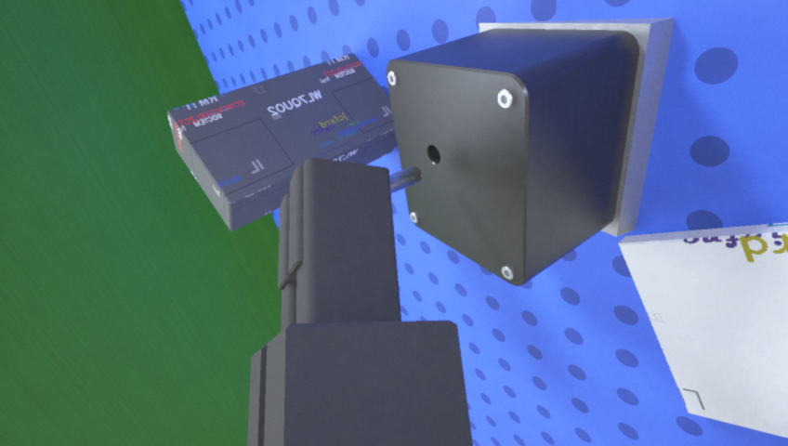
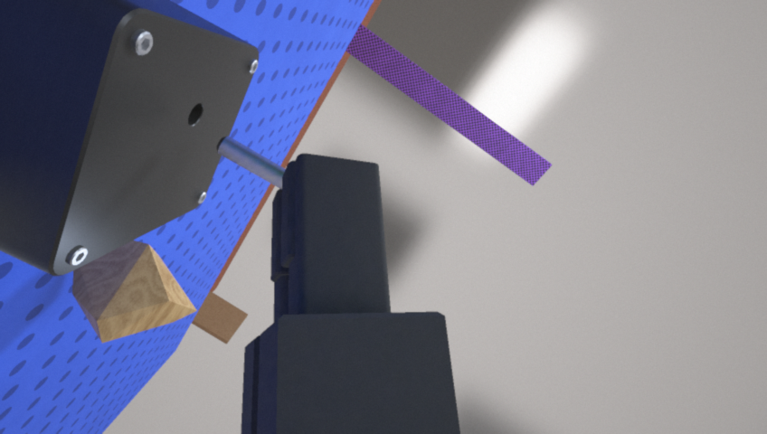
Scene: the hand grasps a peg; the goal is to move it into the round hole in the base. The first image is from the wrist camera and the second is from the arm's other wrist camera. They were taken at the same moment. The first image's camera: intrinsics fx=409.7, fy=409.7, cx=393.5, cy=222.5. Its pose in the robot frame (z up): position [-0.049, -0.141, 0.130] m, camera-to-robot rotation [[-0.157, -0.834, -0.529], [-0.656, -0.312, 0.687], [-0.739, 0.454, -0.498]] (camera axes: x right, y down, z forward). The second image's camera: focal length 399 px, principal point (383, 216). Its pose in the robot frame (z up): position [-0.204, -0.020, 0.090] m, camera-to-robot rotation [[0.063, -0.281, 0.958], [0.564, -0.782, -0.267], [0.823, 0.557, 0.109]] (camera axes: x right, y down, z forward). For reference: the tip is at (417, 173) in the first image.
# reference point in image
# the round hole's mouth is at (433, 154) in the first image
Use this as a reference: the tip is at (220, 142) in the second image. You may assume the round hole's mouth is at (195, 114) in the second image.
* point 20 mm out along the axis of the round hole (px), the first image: (381, 178)
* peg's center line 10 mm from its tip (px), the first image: (392, 183)
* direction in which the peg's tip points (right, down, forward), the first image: [0.78, -0.36, 0.52]
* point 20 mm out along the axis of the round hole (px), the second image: (266, 151)
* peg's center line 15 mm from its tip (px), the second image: (272, 172)
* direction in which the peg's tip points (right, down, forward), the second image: [-0.85, -0.50, -0.19]
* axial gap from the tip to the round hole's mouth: 9 mm
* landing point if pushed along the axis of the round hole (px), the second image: (188, 126)
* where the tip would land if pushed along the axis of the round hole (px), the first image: (440, 162)

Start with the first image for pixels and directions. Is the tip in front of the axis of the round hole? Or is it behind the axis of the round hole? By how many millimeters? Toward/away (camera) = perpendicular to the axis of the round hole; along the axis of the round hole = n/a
in front, 2 mm

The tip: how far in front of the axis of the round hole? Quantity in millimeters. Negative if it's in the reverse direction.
2

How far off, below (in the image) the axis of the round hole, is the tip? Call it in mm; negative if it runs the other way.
3

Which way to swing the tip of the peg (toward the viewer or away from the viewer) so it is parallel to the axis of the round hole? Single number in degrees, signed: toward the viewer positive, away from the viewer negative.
6

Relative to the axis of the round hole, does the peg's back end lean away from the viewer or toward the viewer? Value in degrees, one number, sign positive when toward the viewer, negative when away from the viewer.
6
